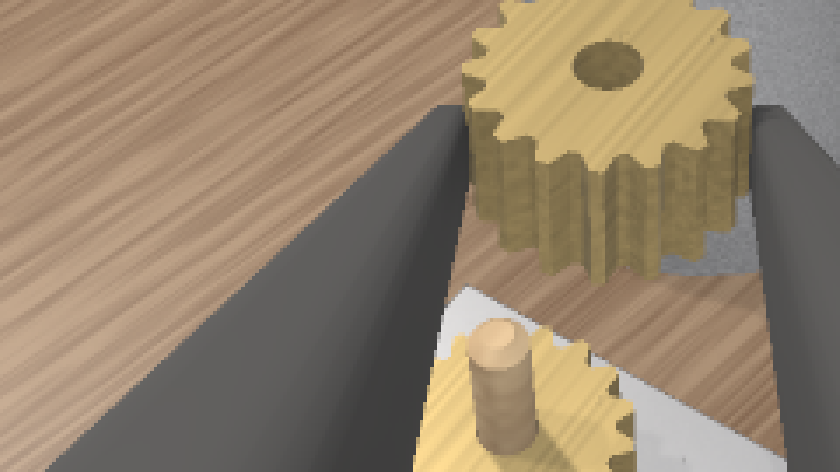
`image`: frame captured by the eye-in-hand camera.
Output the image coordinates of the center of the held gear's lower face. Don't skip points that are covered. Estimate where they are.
[609, 175]
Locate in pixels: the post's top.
[497, 334]
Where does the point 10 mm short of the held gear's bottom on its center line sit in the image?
[608, 100]
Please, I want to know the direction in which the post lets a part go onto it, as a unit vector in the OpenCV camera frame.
[0.02, 0.81, 0.59]
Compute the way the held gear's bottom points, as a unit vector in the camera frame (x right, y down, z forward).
[0.00, 0.82, 0.57]
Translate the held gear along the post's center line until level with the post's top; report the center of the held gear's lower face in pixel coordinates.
[615, 294]
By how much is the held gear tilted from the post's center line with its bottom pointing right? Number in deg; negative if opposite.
-1
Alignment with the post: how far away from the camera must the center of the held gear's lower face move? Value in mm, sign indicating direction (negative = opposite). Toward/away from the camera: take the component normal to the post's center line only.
-4
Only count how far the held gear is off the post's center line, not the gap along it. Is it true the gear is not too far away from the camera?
No
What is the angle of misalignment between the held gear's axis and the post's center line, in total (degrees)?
2°
